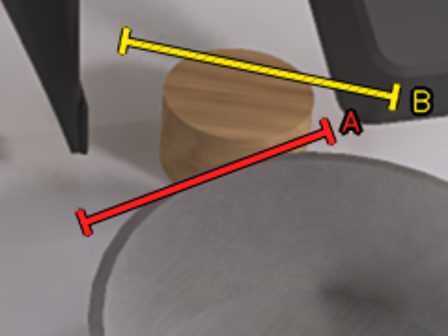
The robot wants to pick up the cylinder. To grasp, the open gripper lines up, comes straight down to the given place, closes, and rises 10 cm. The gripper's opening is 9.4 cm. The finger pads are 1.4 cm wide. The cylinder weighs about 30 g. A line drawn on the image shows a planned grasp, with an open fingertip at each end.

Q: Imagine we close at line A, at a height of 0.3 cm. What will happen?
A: It's held firmly, and lifts cleanly.
